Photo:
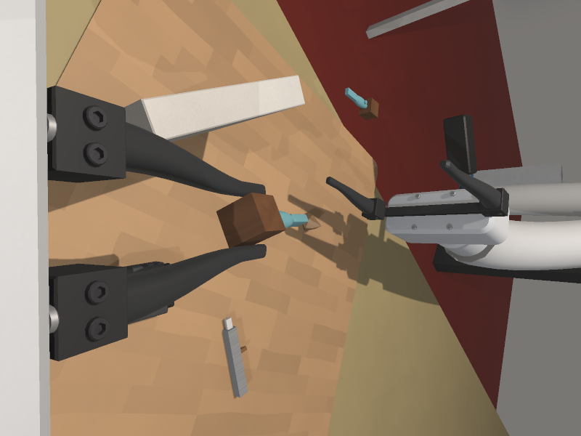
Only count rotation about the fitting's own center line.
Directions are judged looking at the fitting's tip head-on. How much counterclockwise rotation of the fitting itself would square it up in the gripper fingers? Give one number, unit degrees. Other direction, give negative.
23
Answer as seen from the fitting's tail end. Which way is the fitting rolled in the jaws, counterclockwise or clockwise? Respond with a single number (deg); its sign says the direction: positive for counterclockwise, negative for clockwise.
23
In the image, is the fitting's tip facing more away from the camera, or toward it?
away
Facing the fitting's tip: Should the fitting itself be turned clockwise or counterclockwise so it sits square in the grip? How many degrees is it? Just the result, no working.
counterclockwise, 23 degrees
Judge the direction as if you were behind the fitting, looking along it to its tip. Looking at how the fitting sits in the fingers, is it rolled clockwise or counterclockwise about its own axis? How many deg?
counterclockwise, 23 degrees
